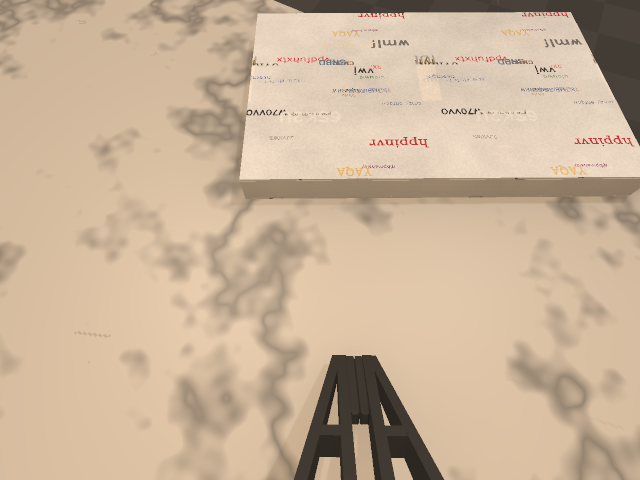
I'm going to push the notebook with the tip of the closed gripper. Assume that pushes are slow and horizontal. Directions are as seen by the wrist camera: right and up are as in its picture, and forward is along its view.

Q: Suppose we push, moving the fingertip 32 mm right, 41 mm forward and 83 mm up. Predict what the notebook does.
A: It slides along with almost no turn.

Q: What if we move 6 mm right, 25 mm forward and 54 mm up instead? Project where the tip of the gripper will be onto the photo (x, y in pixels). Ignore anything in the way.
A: (364, 193)

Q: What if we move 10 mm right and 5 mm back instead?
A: (388, 366)

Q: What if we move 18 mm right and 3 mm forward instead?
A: (411, 358)

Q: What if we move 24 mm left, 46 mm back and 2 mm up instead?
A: (238, 437)
